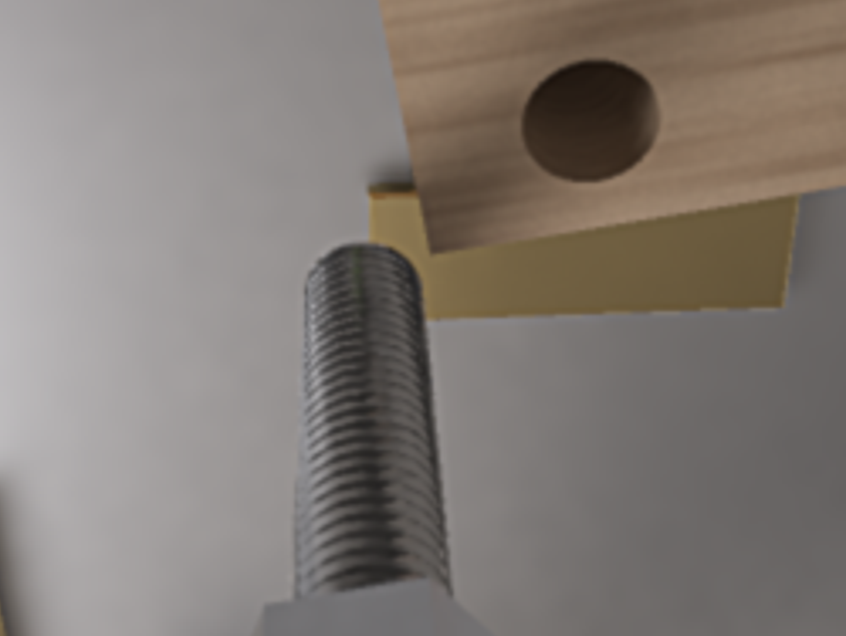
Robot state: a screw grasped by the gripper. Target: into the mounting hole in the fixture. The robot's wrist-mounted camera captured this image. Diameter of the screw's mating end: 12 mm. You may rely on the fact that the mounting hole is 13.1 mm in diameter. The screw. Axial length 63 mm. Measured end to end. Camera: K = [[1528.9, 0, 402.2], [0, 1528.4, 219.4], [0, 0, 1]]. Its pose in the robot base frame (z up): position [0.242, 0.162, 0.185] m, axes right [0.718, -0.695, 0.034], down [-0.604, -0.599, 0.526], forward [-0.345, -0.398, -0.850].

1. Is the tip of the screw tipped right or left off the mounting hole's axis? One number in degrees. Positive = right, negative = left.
-1

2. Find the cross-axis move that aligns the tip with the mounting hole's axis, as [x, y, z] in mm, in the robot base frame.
[27.6, -2.4, 0.0]

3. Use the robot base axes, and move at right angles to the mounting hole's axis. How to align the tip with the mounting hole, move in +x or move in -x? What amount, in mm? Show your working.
Move right ≈ 23.8 mm, along [0.81, -0.58, 0.00]
Move away from the camera ≈ -14.2 mm, along [-0.58, -0.81, 0.00]
x: 23.8 × 0.81 + -14.2 × -0.58 = 27.5 mm
Answer: +x, 27.5 mm

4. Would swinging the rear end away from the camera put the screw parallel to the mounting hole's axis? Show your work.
If it were straight, the screw would be seen about 34° from end-on
It's seen about 30° from end-on
Its rear end leans 34 - 30 = 4° towards the camera, so its tip points away from the camera
Answer: yes

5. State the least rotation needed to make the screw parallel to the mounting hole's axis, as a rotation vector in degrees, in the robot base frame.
[3, -3, 0]

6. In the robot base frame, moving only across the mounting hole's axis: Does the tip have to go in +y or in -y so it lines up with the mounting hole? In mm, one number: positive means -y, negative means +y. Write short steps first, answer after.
Move right ≈ 23.8 mm, along [0.81, -0.58, 0.00]
Move away from the camera ≈ -14.2 mm, along [-0.58, -0.81, 0.00]
y: 23.8 × -0.58 + -14.2 × -0.81 = -2.3 mm
Answer: 2.3

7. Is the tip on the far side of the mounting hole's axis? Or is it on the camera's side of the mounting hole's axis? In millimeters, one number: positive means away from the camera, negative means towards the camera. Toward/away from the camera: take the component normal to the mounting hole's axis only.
14.2

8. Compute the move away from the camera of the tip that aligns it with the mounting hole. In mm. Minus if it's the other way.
-14.2
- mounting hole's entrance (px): (591, 122)
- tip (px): (363, 291)
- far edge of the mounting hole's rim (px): (596, 182)
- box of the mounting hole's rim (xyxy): [521, 59, 661, 183]
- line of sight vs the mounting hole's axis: 29 degrees
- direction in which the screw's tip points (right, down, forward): [-0.04, -0.46, 0.89]
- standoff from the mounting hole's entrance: 1.6 mm
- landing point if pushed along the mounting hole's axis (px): (363, 281)
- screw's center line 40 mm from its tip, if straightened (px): (369, 589)
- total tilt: 4 degrees
